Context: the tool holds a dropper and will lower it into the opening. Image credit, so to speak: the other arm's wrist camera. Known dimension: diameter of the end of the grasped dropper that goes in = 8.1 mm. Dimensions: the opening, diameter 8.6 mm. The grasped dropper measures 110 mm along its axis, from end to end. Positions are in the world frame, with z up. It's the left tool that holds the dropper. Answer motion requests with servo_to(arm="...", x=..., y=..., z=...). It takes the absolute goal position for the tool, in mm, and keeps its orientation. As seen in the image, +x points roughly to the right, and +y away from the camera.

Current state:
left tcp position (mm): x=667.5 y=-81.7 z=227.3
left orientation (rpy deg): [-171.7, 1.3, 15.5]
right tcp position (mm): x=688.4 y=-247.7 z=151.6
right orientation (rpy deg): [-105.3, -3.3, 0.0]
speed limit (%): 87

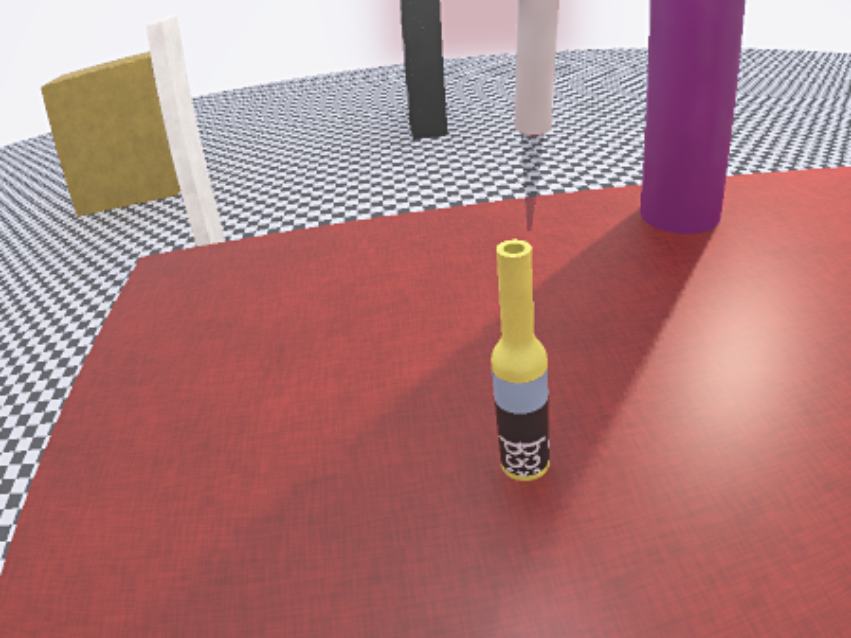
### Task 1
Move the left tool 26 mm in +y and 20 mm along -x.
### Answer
servo_to(arm="left", x=647.5, y=-55.7, z=227.3)
